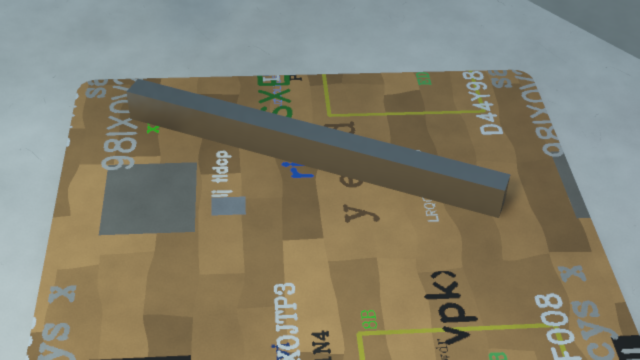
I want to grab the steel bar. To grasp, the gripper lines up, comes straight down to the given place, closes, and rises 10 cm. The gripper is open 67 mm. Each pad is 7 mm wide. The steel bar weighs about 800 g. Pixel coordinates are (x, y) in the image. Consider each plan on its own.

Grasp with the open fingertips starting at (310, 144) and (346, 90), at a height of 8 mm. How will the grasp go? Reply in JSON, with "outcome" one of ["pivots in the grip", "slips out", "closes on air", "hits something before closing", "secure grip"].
{"outcome": "hits something before closing"}

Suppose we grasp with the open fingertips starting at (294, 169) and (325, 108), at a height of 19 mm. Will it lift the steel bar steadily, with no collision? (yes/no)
yes

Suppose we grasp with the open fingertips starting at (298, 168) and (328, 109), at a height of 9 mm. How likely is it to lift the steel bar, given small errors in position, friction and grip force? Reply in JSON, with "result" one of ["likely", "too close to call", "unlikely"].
{"result": "likely"}

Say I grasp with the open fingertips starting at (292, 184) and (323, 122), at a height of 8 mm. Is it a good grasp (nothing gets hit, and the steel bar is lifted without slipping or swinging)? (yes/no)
yes

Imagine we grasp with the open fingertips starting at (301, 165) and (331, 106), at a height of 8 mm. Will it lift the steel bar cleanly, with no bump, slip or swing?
Yes

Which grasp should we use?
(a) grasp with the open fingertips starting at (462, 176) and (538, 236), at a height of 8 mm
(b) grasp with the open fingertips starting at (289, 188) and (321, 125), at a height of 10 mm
(b)
